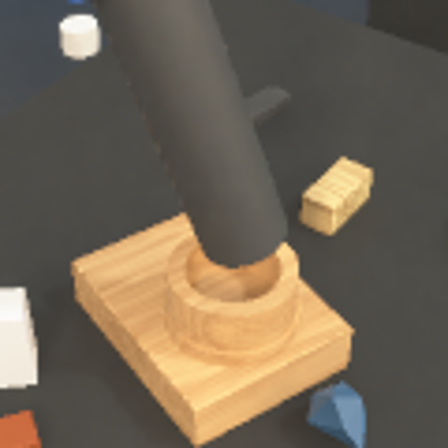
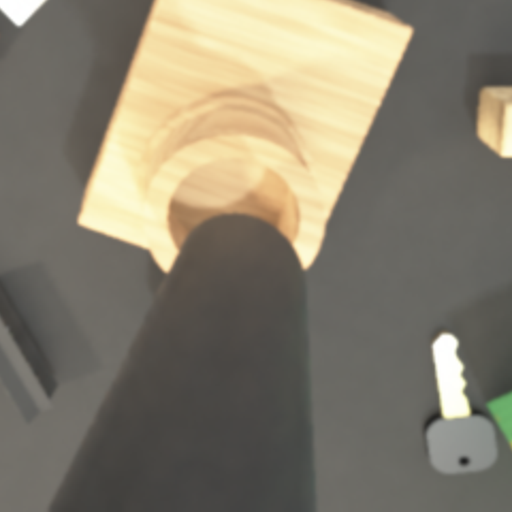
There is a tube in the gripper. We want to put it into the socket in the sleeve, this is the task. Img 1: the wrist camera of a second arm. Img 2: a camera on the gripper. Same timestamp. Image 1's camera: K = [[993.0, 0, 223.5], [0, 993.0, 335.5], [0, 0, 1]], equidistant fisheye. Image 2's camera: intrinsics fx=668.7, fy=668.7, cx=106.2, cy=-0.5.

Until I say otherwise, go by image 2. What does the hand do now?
Tilt the tube's rear end 8.3 deg right and 14.9 deg to the far side, pivoting on its tip. Move the tube 0.47 cm to the near side. Then guide it straight in.
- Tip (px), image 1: (244, 235)
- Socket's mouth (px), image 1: (233, 268)
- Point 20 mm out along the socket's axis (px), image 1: (233, 224)
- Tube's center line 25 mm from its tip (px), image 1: (222, 180)
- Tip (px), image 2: (239, 277)
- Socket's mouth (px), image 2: (232, 219)
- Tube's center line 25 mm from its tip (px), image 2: (229, 323)
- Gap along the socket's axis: 1.81 cm
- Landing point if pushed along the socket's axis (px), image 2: (231, 236)
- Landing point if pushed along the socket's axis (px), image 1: (243, 274)
